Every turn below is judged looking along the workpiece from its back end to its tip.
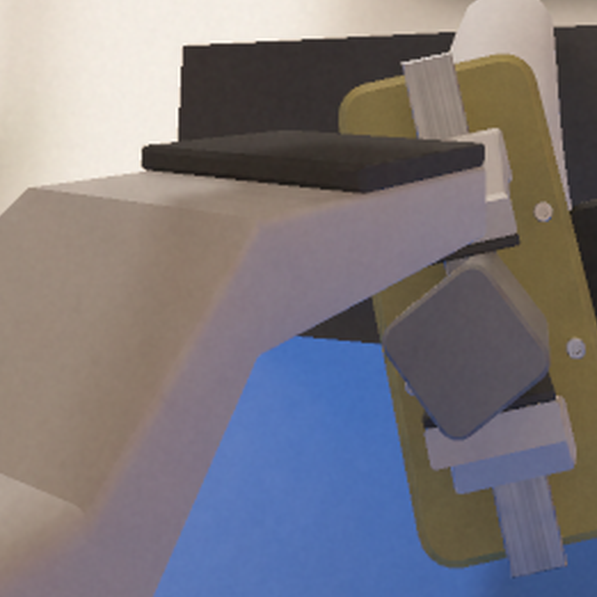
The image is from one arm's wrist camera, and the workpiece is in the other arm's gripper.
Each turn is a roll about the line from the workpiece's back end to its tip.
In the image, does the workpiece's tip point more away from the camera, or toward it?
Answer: toward
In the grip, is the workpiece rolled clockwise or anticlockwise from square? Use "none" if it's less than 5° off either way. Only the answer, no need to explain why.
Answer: clockwise
